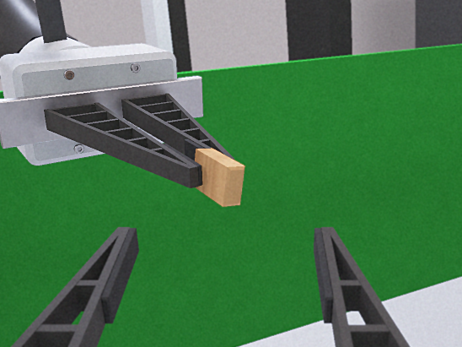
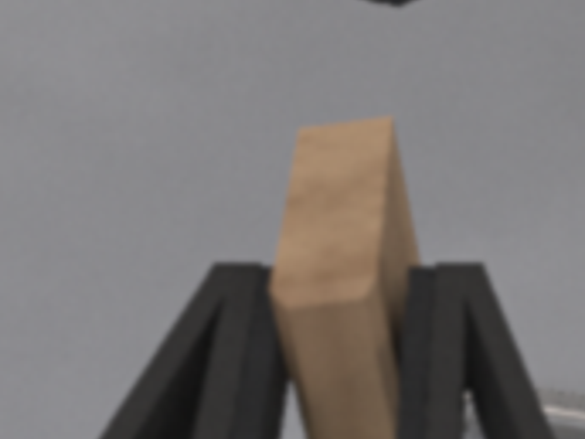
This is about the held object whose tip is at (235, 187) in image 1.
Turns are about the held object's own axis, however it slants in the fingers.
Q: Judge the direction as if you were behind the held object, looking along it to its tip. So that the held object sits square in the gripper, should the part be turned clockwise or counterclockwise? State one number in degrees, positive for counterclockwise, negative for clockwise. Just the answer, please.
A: -9

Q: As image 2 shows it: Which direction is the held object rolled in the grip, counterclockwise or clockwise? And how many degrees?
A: counterclockwise, 9°
